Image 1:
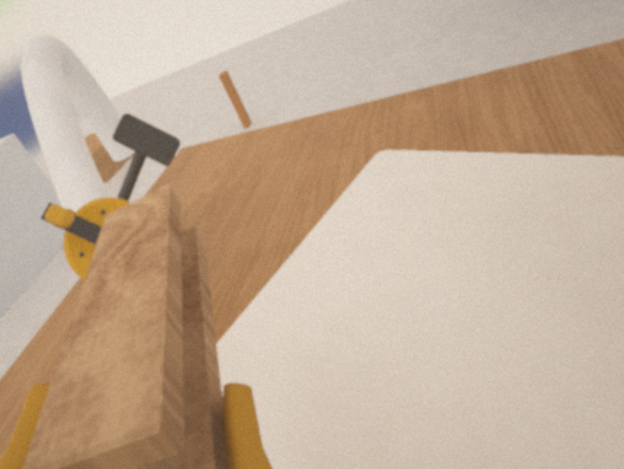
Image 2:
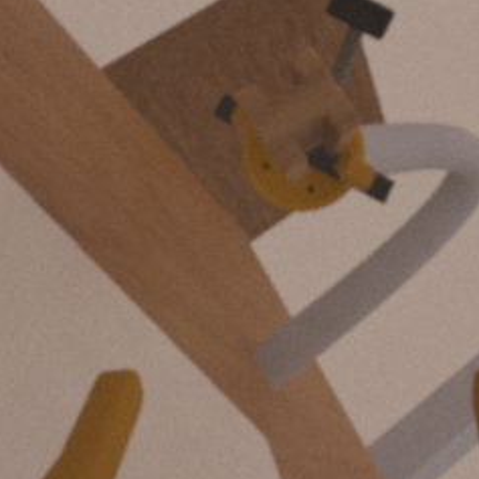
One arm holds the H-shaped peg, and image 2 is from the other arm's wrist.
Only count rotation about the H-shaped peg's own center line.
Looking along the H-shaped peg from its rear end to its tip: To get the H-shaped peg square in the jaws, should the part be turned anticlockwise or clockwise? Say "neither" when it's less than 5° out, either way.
clockwise
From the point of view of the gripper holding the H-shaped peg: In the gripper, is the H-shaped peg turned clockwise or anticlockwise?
anticlockwise
